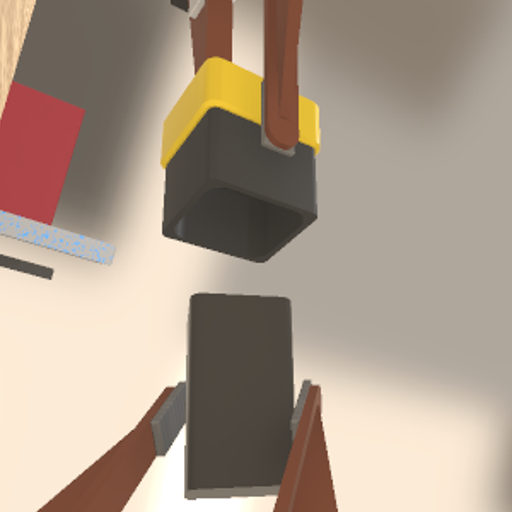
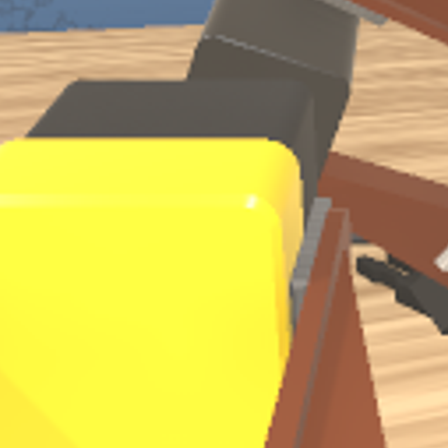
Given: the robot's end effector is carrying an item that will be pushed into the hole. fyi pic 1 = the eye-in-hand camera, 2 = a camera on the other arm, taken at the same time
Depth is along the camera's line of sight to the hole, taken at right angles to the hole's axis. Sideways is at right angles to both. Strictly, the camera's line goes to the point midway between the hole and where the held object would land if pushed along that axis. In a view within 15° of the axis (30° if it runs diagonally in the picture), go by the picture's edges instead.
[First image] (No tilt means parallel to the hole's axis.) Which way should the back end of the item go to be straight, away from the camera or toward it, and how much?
Toward the camera, 4 degrees.

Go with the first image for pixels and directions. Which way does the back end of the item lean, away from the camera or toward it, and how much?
Away from the camera, 4 degrees.

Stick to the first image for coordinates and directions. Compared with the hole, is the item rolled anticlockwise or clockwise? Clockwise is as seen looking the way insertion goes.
Anticlockwise

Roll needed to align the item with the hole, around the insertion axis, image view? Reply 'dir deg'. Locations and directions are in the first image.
cw 21

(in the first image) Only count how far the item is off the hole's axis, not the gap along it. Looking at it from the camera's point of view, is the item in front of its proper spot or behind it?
front

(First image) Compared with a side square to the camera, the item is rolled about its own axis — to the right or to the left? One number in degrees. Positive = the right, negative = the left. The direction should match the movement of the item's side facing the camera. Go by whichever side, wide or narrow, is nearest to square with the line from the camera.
6

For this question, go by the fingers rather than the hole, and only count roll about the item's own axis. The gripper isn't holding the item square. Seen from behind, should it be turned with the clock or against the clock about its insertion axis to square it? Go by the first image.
It should be turned against the clock.

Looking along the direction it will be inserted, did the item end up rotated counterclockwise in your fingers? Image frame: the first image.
No
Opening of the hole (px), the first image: (239, 225)
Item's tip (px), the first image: (237, 312)
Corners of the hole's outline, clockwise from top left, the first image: (213, 182), (311, 217), (260, 260), (168, 234)
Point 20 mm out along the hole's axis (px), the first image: (238, 292)
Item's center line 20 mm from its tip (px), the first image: (238, 389)
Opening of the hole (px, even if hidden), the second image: (197, 193)
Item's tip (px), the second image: (255, 124)
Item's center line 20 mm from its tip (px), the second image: (269, 72)
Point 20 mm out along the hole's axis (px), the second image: (226, 133)
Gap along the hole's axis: 27.1 mm
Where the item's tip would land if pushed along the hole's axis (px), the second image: (220, 204)
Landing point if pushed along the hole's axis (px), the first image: (239, 218)
